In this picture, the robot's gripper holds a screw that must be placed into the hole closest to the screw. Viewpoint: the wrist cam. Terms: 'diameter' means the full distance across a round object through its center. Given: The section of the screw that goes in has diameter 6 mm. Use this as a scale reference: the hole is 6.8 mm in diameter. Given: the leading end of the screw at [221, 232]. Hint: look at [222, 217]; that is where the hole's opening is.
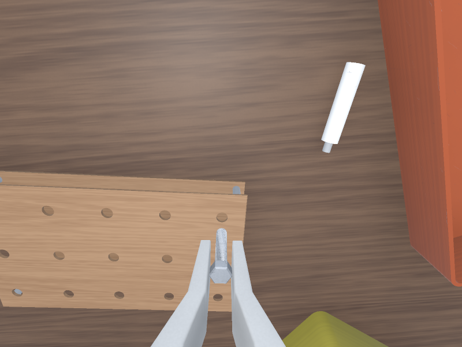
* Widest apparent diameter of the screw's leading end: 10 px
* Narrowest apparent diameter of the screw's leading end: 9 px
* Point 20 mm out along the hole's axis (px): [221, 237]
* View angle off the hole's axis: 32 deg
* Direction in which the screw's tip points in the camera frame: [-0.02, -0.37, 0.93]
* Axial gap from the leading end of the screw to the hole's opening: 11 mm
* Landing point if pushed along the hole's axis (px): [221, 221]

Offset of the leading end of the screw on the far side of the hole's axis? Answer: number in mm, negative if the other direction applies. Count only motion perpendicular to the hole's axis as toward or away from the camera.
3

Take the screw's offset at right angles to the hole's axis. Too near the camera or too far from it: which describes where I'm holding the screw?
Too far from it.
